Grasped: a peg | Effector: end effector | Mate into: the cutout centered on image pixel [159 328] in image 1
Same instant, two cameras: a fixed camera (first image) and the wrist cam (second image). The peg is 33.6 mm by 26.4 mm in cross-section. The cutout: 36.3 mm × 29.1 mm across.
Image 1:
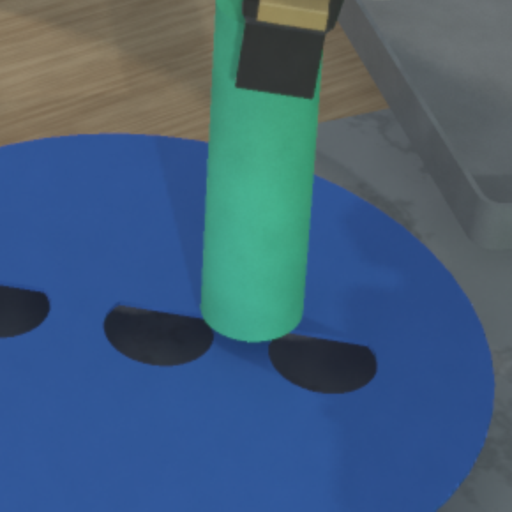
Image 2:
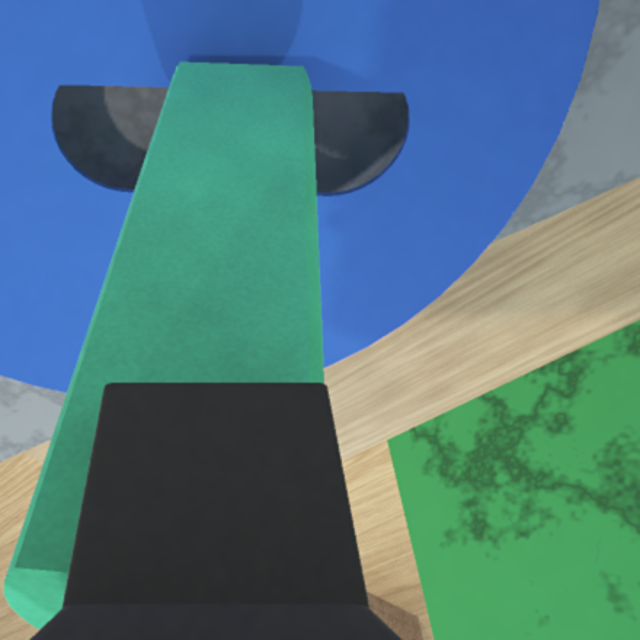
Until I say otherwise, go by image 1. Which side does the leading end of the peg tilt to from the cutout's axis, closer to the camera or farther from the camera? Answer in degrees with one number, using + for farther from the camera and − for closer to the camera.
0
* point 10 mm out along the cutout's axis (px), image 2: (119, 149)
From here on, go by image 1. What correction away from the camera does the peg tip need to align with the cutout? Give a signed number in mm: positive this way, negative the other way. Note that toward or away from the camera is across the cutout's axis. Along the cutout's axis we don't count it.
-9.6
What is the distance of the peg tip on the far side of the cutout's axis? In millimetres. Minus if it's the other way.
9.6
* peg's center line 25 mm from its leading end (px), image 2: (232, 160)
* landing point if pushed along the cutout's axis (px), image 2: (239, 93)
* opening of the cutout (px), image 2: (123, 129)
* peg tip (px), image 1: (251, 308)
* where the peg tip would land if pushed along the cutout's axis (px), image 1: (249, 324)
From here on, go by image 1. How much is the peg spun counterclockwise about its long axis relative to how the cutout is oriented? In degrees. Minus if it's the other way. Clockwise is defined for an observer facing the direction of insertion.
1
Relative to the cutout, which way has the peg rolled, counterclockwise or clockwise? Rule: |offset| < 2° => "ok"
ok
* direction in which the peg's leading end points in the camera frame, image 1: [-0.06, 0.89, 0.45]
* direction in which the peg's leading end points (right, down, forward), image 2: [0.09, -0.73, 0.68]
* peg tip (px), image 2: (240, 106)
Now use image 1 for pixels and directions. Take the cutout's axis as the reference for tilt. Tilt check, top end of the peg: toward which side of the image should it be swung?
Right
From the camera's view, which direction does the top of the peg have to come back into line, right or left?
Right
